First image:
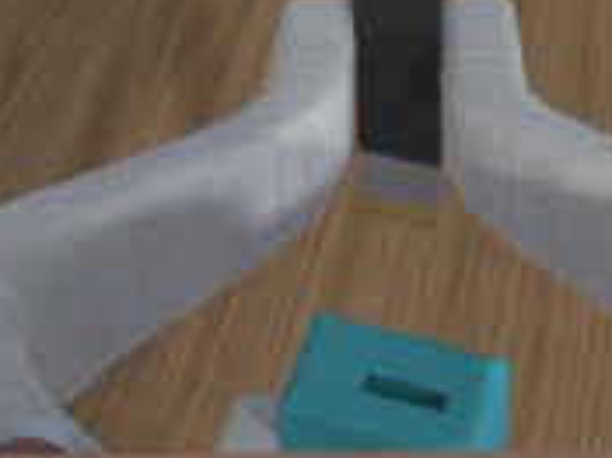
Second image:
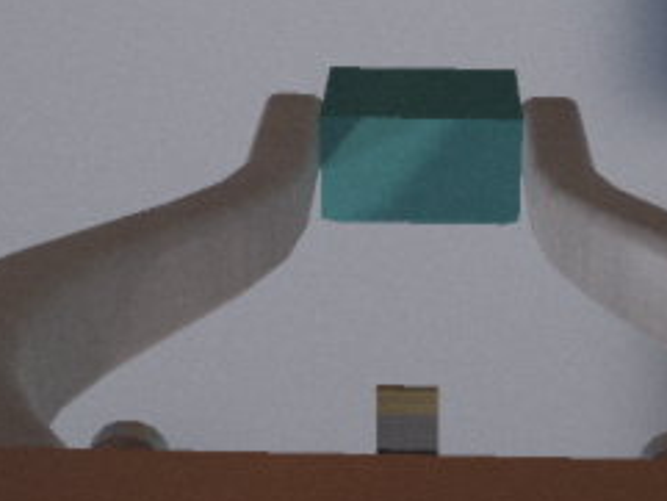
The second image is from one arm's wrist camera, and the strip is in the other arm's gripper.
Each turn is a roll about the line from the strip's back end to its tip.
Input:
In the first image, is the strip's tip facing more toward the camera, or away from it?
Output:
Away
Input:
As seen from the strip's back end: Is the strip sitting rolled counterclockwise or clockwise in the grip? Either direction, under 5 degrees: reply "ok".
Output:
Clockwise
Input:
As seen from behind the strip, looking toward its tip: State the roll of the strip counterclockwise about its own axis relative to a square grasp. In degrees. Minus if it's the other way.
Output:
-16
